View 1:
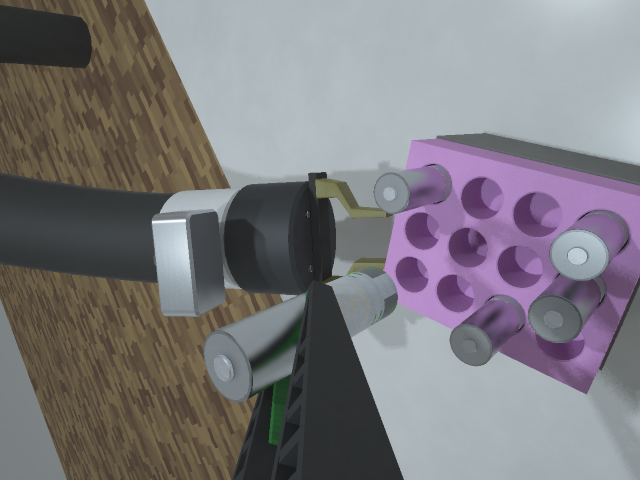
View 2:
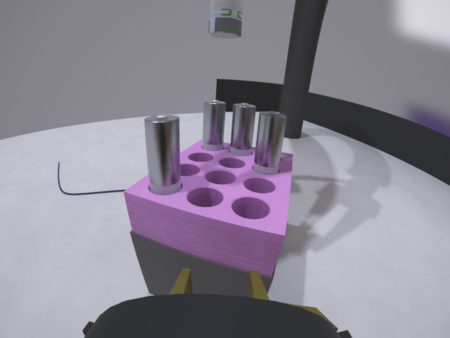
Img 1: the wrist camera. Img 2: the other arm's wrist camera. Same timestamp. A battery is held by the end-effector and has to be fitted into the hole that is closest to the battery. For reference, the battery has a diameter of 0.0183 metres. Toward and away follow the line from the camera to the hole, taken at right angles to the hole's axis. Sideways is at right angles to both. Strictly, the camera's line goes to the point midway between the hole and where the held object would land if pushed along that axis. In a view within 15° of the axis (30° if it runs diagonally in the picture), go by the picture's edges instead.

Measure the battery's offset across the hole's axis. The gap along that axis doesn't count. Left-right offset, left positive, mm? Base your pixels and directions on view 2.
2.7 mm

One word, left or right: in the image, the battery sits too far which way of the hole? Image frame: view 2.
left

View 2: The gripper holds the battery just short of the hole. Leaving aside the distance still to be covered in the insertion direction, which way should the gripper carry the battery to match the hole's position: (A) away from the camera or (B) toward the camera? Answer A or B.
B

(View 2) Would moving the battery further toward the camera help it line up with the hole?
Yes

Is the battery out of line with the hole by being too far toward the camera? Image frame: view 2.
No
